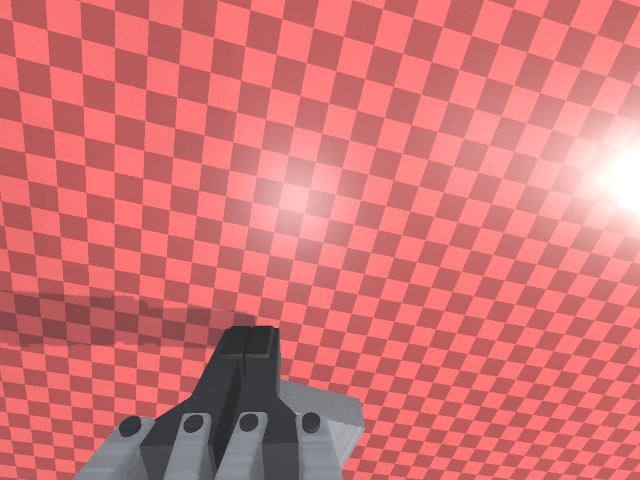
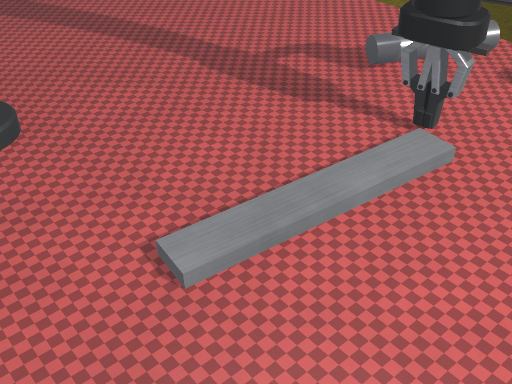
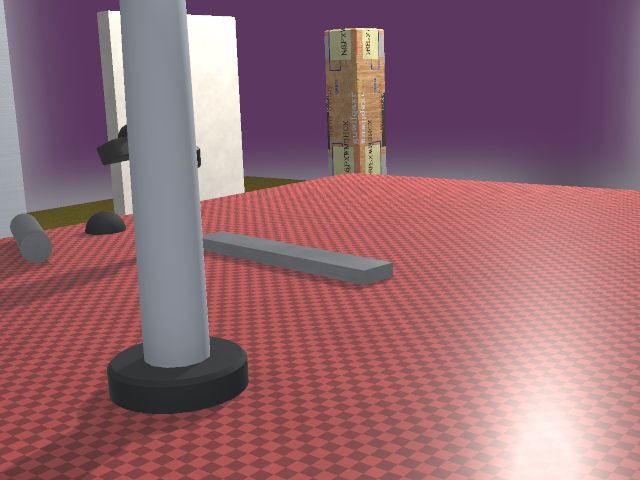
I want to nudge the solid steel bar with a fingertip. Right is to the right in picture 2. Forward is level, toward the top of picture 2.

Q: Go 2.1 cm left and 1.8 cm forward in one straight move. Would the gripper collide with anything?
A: No.
